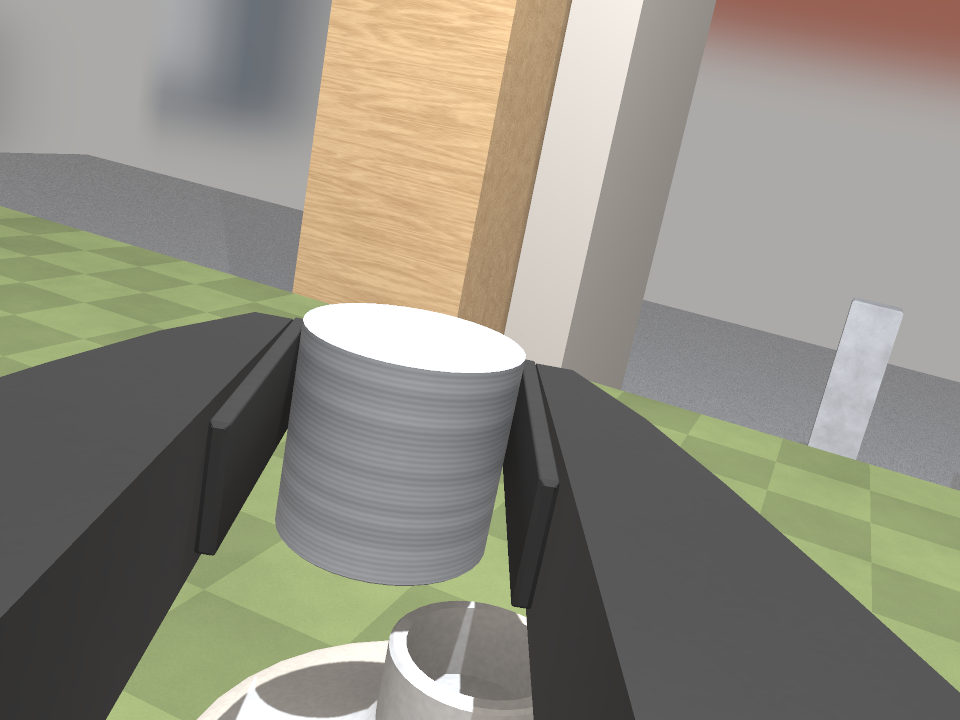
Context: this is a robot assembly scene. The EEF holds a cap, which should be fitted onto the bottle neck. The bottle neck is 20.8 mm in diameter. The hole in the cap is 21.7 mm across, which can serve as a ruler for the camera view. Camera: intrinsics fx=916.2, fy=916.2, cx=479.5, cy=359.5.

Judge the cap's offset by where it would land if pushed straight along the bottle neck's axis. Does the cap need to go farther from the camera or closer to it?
Closer to the camera, by 11.1 mm.

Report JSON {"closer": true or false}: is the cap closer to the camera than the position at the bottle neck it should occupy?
{"closer": false}

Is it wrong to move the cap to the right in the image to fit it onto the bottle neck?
No
